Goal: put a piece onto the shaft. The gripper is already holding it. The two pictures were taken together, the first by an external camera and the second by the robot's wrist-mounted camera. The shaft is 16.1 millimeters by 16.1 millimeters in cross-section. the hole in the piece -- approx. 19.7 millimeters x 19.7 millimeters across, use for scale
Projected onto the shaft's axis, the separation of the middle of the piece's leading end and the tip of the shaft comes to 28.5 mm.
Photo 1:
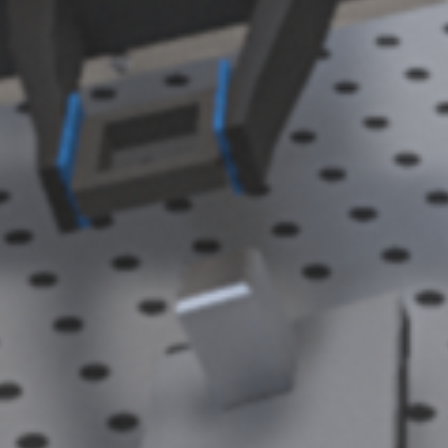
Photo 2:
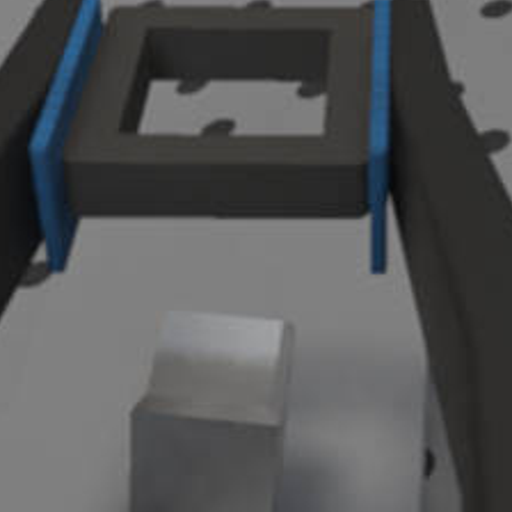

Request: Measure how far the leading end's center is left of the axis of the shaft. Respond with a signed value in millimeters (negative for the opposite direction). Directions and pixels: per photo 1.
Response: 1.2
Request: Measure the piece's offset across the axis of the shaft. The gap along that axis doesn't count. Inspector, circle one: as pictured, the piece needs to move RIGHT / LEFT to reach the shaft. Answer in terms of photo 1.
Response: Right
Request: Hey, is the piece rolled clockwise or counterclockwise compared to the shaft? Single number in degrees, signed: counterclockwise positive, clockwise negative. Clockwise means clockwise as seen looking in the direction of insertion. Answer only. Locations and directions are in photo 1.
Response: 2
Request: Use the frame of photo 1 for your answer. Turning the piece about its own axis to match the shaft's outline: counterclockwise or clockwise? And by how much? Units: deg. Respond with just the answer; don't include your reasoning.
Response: 2° clockwise
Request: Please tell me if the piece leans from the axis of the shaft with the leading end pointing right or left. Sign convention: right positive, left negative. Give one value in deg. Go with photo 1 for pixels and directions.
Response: -5
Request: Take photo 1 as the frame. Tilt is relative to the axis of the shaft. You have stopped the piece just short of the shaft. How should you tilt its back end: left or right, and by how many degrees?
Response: Left, 5°
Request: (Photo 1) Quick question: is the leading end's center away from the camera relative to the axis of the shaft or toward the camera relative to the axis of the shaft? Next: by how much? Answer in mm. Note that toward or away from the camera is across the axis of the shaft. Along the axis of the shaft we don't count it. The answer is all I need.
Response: 3.2 mm toward
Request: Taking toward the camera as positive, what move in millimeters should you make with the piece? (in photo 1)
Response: -3.2 mm
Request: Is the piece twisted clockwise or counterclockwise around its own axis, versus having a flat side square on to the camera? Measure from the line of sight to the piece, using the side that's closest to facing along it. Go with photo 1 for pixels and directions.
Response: Clockwise
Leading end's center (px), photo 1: [158, 166]
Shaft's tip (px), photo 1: [214, 274]
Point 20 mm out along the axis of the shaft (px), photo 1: [177, 193]
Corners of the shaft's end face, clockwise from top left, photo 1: [186, 265], [248, 247], [243, 284], [180, 301]
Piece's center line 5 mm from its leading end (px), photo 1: [151, 144]
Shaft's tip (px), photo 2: [216, 356]
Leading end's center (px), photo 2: [233, 133]
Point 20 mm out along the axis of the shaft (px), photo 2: [224, 217]
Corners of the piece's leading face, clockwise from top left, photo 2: [116, 57], [375, 59], [370, 221], [66, 219]
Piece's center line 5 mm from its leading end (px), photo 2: [231, 93]
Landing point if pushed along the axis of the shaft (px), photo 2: [222, 335]
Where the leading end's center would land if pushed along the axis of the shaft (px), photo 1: [212, 284]
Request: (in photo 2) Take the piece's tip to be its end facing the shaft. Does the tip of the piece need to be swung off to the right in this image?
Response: No.
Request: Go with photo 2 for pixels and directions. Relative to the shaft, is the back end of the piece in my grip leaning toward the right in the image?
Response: No
